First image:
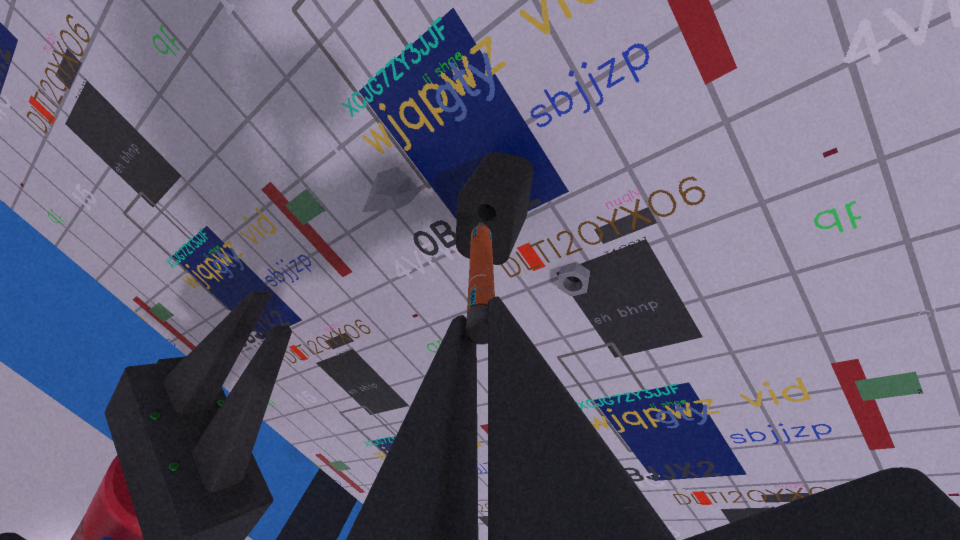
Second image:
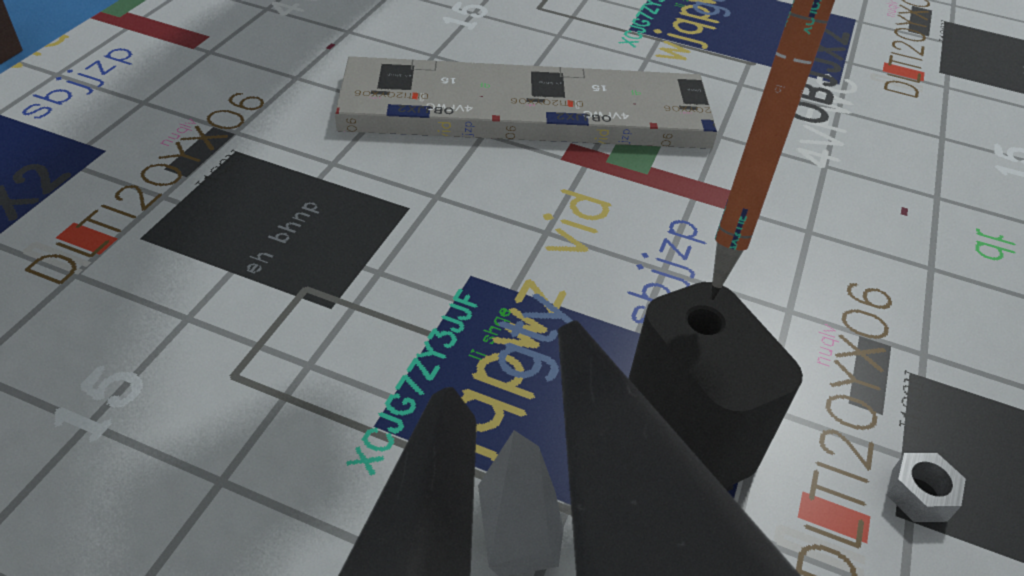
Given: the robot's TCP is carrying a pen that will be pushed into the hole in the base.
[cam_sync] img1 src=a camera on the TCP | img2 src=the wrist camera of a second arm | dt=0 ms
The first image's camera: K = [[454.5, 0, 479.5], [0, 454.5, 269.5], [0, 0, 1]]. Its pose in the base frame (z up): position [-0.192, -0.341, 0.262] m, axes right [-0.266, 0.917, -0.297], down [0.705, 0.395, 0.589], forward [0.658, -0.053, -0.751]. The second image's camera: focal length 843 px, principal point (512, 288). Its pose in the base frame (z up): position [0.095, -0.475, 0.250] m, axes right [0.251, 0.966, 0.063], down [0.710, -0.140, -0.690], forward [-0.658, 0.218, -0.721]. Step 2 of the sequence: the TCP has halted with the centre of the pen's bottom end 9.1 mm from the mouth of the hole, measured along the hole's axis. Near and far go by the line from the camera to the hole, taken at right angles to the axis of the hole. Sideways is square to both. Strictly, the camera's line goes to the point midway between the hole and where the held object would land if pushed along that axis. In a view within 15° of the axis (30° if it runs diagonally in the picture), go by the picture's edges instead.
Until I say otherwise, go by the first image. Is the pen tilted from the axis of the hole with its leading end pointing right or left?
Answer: Left
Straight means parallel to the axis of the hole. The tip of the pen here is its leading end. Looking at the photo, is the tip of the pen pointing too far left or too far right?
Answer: It's pointing too far left.
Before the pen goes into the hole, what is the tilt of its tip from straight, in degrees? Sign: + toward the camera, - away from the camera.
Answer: -19°
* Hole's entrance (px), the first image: (486, 213)
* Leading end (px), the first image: (481, 221)
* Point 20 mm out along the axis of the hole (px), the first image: (474, 233)
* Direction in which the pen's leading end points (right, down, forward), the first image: [0.00, -0.43, 0.90]
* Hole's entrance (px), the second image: (705, 320)
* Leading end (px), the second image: (712, 299)
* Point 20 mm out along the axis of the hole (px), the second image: (721, 274)
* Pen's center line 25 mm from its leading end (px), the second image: (738, 223)
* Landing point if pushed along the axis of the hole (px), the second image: (705, 319)
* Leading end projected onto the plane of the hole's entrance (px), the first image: (486, 213)
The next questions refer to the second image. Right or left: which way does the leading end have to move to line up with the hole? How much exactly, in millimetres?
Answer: 0 mm
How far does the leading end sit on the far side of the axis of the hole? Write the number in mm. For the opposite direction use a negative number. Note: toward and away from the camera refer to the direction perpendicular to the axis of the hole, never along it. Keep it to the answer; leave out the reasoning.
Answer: 0
